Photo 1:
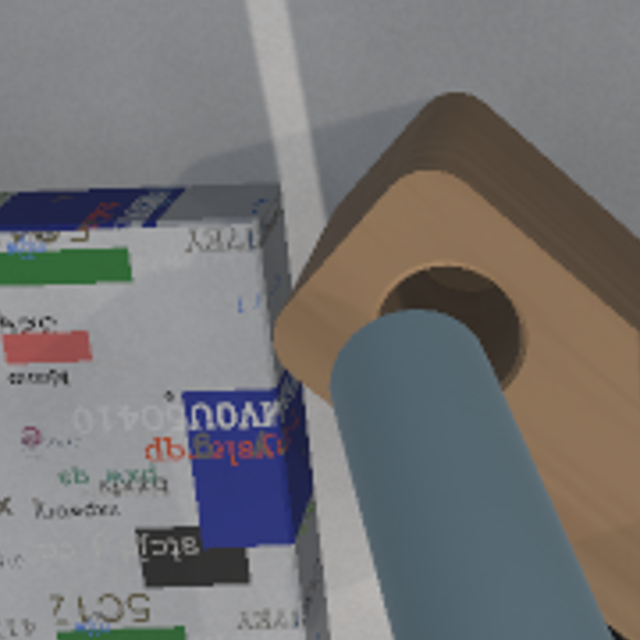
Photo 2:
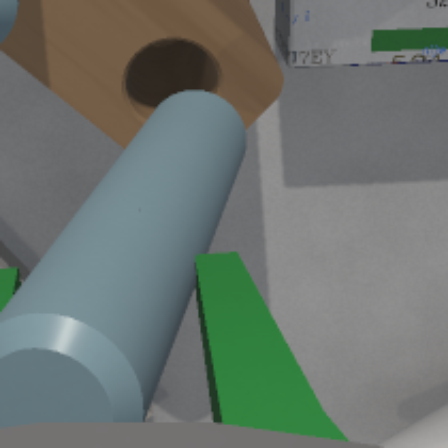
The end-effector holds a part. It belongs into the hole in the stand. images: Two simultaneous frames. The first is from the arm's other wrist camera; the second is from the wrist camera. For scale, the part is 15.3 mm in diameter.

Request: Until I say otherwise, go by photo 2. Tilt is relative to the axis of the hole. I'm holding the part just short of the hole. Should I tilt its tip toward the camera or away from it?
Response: Toward the camera.
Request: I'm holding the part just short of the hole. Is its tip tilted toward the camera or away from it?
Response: Away from the camera.
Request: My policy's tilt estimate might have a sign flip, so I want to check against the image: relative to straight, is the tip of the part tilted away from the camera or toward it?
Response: The tip is tilted away from the camera.
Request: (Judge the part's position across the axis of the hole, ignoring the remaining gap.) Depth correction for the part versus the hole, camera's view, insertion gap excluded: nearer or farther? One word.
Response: nearer
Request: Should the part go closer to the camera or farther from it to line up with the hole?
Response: Closer
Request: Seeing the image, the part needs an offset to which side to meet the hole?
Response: The left
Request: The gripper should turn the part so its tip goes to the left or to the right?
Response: So the tip goes to the left.
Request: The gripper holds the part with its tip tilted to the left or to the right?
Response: The tip is tilted to the right.
